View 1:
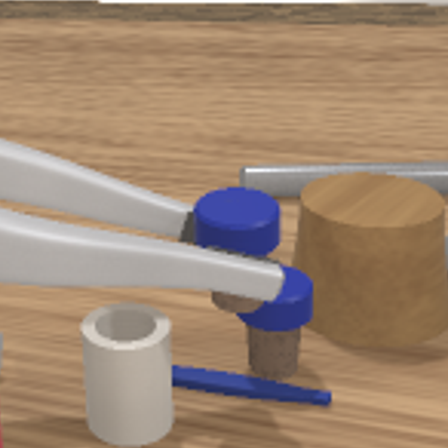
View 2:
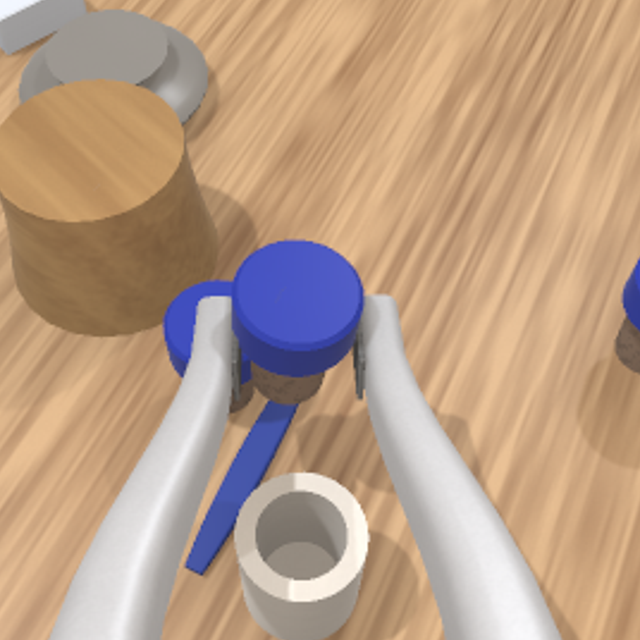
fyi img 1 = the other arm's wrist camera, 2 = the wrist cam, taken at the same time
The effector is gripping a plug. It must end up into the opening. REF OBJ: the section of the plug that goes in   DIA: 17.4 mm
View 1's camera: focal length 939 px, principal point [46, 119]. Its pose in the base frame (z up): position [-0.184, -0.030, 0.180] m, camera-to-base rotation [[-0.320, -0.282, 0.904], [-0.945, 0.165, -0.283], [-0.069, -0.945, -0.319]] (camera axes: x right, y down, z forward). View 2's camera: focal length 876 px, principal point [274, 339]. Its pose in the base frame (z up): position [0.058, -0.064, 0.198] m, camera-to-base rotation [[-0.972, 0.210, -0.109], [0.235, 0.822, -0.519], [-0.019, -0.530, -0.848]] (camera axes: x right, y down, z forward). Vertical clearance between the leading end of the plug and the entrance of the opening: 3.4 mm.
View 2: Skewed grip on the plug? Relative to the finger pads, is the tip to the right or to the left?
left

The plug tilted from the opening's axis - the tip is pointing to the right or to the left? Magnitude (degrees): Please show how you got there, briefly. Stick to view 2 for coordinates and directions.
Tip at [287, 372]
30 mm back along its center line: [297, 295]
If it were straight, that would be at [286, 291]
The difference has a component of 11.4 px to the right
At about 5.44 px/mm, that's 11.4 / 5.44 = 2.1 mm
Its back end leans asin(2.1 / 30) = 4° that way, so its tip points to the left
Final answer: 4° left

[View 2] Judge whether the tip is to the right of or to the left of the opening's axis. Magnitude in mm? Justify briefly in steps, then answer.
Tip at [287, 372], opening at [301, 534]
Gap along the axis ≈ 3.4 mm
Pushed straight in, it lands at [287, 380]
Its miss has a component of 13.5 px to the left
Scale that way ≈ 4.86 px/mm
Offset = 13.5 / 4.86 = 2.8 mm
Final answer: 2.8 mm left

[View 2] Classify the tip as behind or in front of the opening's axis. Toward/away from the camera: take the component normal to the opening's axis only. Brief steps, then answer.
View 2: tip at [287, 372], opening at [301, 534]
View 1: tip at [237, 298], opening at [125, 325]
Let g be the gap along the axis, d the offset away from view 2's camera, and s the offset to the right in view 2
s ≈ -2.8 mm
In view 2 it looks 33.6 mm out along the axis: 0.33 g + 0.94 d + 0.02 s = 33.6
In view 1 it looks 6.7 mm out along the axis: 0.86 g + 0.07 d - 0.51 s = 6.7
Solving: g = 3.3 mm, d = 34.6 mm
Final answer: behind

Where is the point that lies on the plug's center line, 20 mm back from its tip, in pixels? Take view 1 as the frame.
[237, 240]

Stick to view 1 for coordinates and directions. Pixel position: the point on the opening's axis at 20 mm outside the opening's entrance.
[122, 264]

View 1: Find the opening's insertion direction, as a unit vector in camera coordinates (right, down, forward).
[0.07, 0.95, 0.32]

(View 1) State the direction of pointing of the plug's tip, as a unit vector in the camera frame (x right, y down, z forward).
[0.09, 0.92, 0.39]

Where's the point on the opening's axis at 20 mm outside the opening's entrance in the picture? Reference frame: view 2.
[302, 495]

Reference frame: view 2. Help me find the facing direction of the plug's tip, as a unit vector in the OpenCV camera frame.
[-0.05, 0.51, 0.86]

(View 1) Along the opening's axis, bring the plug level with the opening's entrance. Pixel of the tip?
[237, 308]
